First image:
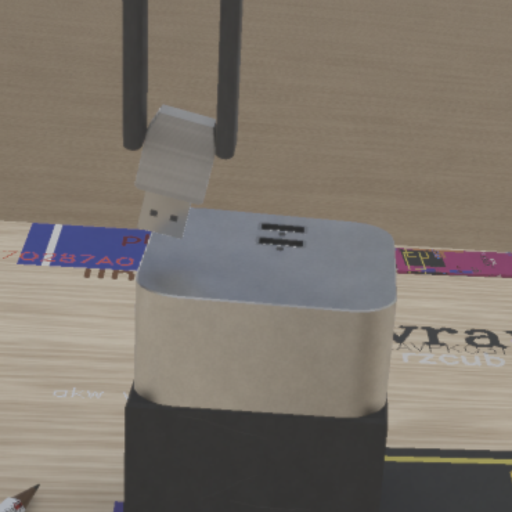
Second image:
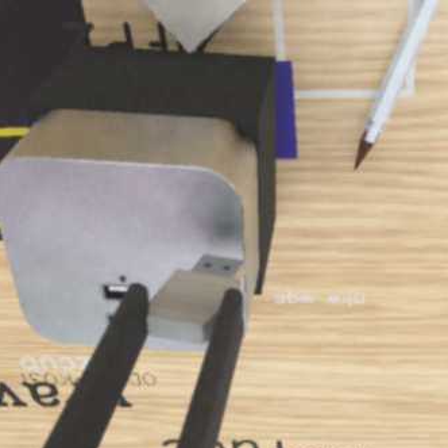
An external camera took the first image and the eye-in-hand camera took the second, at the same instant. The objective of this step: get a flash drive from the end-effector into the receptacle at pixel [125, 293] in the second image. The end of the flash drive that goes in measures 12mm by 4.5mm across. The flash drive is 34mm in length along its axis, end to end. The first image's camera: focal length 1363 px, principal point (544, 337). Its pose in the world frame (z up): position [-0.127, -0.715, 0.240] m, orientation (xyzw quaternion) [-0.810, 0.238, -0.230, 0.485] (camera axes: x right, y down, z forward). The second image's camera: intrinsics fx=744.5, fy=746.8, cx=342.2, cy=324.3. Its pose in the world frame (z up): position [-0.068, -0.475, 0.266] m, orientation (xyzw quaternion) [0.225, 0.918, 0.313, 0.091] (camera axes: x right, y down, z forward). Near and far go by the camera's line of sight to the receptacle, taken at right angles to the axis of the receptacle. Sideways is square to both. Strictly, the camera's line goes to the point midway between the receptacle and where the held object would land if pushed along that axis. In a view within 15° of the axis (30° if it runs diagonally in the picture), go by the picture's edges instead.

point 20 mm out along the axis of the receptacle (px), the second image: (106, 335)
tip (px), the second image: (224, 264)
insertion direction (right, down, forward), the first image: [-0.14, 0.89, 0.42]
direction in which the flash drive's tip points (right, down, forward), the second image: [0.21, -0.52, 0.83]
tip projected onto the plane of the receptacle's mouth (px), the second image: (228, 249)
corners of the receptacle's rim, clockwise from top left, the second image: (103, 285), (145, 287), (147, 301), (105, 298)
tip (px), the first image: (160, 230)
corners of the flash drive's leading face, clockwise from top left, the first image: (139, 220), (184, 232), (182, 239), (136, 228)

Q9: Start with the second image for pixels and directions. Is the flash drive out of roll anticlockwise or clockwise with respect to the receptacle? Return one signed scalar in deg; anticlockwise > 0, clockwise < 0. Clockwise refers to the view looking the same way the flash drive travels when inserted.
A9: 0

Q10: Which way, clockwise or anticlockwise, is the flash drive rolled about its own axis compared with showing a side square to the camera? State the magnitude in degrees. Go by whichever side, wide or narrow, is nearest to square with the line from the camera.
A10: anticlockwise, 33 degrees
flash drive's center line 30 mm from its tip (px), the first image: (184, 130)

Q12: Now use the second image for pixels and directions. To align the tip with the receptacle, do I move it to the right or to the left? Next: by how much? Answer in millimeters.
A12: left, 23 mm

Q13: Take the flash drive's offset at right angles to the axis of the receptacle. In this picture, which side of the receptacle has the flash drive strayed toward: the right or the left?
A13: It has strayed toward the right.
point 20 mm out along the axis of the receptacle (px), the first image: (285, 176)
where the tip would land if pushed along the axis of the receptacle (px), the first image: (159, 256)
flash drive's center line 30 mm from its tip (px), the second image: (182, 321)

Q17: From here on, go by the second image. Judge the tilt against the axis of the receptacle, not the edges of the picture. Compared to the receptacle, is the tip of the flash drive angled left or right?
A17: Right.

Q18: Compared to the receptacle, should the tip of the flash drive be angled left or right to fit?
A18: Left.
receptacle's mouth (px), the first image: (280, 242)

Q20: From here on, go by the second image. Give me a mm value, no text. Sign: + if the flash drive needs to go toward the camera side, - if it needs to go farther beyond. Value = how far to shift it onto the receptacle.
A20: -27

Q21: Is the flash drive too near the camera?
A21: Yes

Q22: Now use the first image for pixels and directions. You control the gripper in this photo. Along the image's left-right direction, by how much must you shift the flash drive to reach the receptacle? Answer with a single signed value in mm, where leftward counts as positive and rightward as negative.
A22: -32 mm
